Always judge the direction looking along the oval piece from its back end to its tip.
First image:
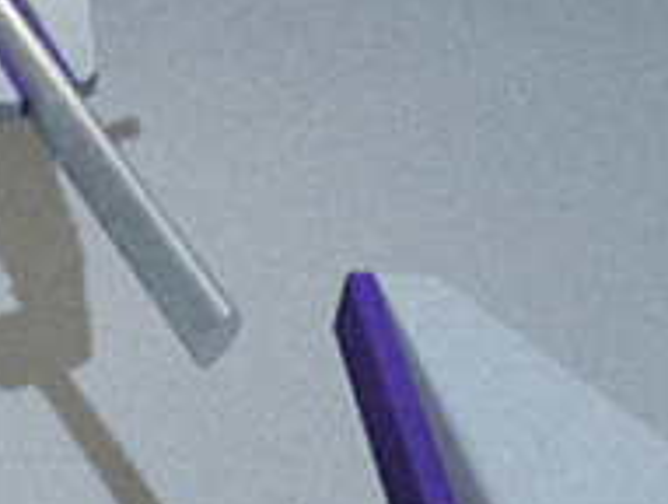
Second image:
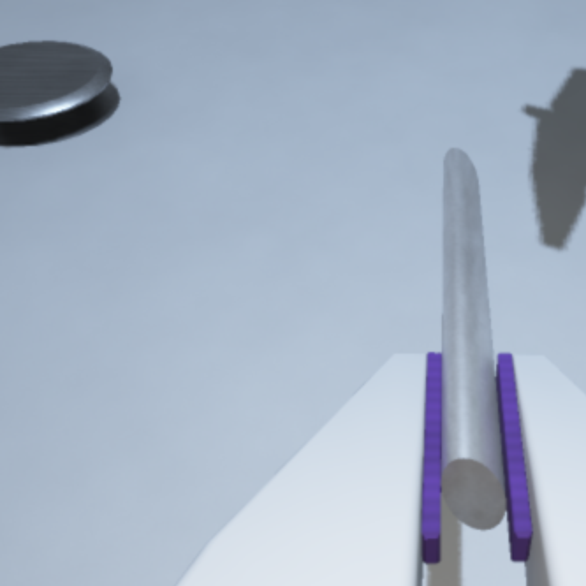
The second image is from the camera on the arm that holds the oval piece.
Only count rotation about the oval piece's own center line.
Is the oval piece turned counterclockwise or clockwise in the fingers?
Counterclockwise

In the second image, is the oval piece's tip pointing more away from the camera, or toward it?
Away

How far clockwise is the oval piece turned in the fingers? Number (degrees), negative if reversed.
-16
